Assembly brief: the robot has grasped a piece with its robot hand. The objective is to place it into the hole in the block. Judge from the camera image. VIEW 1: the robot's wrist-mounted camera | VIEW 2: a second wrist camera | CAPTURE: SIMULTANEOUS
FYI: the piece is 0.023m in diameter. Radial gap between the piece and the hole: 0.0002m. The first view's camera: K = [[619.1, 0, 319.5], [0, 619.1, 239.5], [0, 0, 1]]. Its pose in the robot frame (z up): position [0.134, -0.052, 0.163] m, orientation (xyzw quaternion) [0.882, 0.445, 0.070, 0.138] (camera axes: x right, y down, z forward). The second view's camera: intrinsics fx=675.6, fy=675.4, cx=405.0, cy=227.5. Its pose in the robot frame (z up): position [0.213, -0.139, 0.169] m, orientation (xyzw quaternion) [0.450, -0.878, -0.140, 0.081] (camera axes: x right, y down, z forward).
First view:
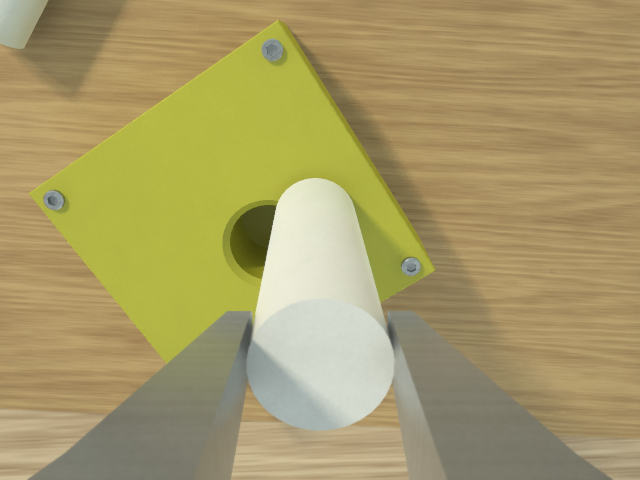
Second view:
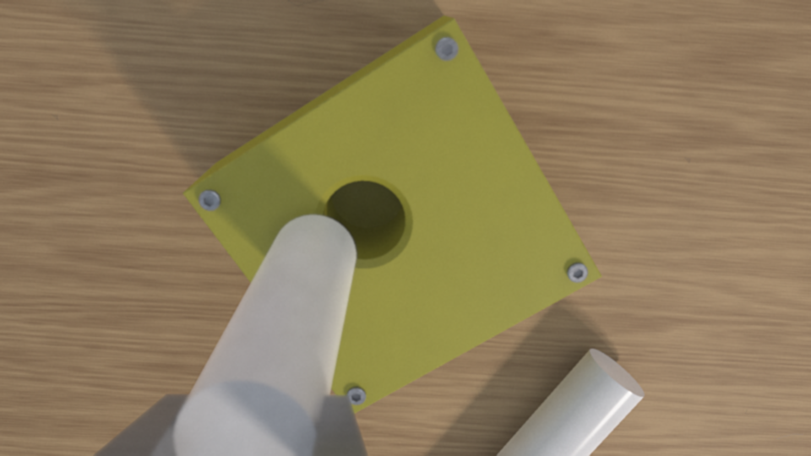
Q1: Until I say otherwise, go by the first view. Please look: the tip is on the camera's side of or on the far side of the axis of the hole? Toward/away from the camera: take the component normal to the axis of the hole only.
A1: Camera's side

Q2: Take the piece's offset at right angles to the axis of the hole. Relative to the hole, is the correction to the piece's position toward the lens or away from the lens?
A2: Away from the lens

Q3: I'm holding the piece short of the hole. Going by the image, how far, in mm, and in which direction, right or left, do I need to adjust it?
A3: 12.1 mm, left

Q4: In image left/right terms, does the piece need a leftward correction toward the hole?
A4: Yes

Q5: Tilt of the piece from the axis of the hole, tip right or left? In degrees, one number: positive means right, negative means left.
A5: -1

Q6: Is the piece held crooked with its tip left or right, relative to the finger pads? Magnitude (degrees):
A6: 1° left

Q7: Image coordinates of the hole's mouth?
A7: x=268, y=245

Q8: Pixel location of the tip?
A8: x=315, y=217

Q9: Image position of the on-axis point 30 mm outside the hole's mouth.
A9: x=259, y=283

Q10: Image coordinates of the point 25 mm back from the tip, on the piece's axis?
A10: x=316, y=245

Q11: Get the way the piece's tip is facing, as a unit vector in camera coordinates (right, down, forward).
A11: [-0.02, -0.31, 0.95]

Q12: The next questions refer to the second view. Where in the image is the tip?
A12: x=314, y=254

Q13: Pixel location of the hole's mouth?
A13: x=363, y=223

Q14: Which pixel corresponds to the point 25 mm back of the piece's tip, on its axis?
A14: x=301, y=290

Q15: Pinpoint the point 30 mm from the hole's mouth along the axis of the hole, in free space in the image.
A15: x=358, y=262

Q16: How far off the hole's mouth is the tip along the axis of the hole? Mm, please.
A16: 1.5 mm

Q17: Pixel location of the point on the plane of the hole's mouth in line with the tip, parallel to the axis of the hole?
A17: x=315, y=252

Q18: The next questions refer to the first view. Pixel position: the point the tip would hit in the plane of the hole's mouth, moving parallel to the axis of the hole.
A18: x=315, y=216
